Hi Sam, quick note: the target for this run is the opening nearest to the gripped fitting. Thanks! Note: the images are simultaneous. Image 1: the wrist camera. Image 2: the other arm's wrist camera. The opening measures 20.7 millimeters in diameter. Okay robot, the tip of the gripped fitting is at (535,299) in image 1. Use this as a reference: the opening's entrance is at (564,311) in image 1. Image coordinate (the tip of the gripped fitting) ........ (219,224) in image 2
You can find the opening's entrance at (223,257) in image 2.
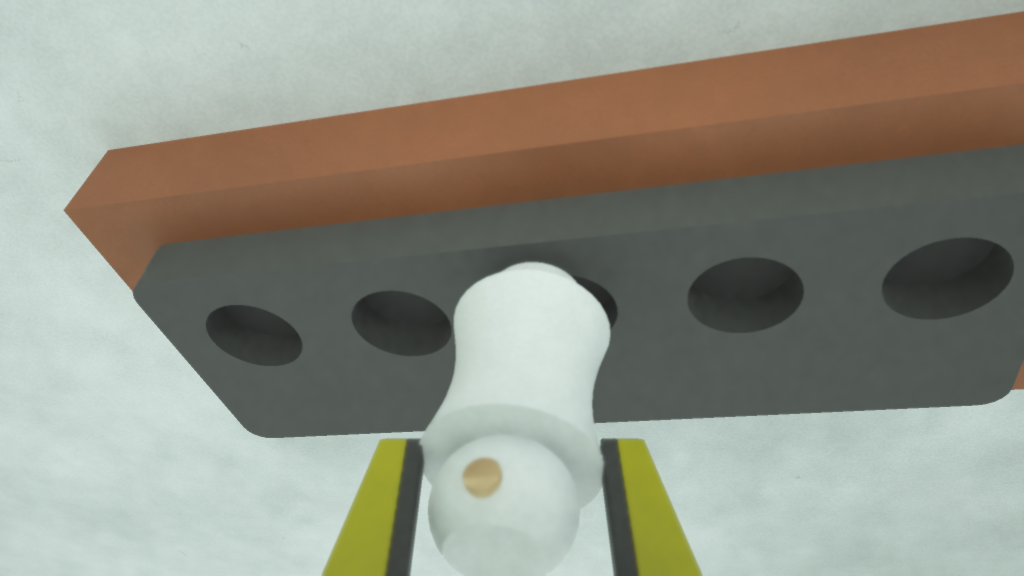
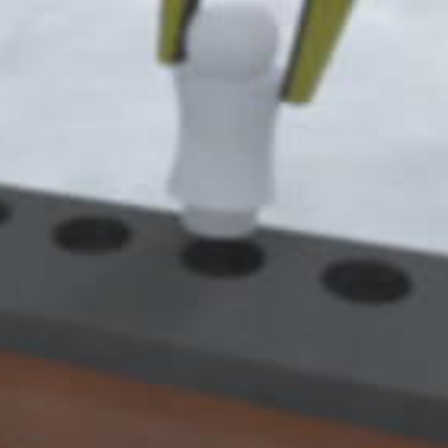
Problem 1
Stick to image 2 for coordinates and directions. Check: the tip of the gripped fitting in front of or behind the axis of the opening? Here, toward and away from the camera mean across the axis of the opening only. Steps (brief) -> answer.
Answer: Image 2: tip at (219,224), opening at (223,257)
Image 1: tip at (535,299), opening at (564,311)
Let g be the gap along the axis, d the offset away from image 2's camera, and s the offset to the right in image 2
s ≈ -1.2 mm
In image 2 it looks 8.0 mm out along the axis: 0.87 g + 0.5 d = 8.0
In image 1 it looks -1.9 mm out along the axis: 0.75 g - 0.58 d - 0.31 s = -1.9
Solving: g = 4.0 mm, d = 9.1 mm
So: behind
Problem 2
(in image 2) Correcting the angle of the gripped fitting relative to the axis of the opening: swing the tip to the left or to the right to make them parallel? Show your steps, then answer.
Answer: Tip at (219,224)
50 mm back along its center line: (234,19)
If it were straight, that would be at (226,26)
The difference has a component of 7.9 px to the right
At about 4.49 px/mm, that's 7.9 / 4.49 = 1.8 mm
Its rear end leans asin(1.8 / 50) = 2° that way, so its tip points to the left
So: right
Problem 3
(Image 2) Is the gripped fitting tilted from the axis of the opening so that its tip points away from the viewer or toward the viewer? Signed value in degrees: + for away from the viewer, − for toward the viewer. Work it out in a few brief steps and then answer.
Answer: If it were straight, the gripped fitting would be seen about 62° from end-on
It's seen about 69° from end-on
Its rear end leans 69 - 62 = 7° away from the viewer, so its tip points toward the viewer
So: -7
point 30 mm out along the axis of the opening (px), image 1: (555,446)
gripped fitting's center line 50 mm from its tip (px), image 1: (499,540)
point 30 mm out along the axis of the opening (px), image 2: (227,141)
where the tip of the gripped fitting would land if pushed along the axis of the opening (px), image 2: (218,238)
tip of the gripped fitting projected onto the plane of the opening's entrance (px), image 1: (537,283)
